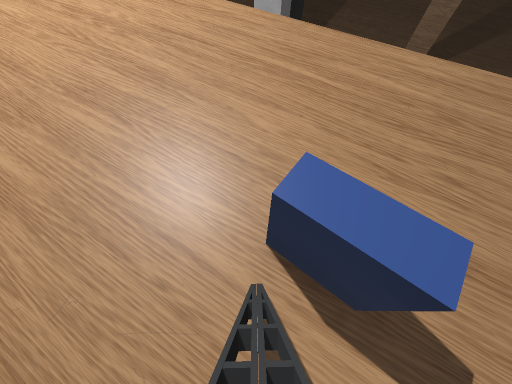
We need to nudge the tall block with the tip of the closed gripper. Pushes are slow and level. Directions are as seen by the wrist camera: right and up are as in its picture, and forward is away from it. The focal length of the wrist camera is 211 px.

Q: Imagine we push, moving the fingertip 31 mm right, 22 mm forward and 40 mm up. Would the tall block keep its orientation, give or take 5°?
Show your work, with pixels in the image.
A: The push goes from (256, 290) to (299, 220).
In the image, it goes mostly up.
The center of mass is at (334, 243). Projected to the push's height, it's at (320, 255).
The push's line passes left of the center of mass.
Pushing up, left of the center of mass, turns it clockwise.
Answer: No
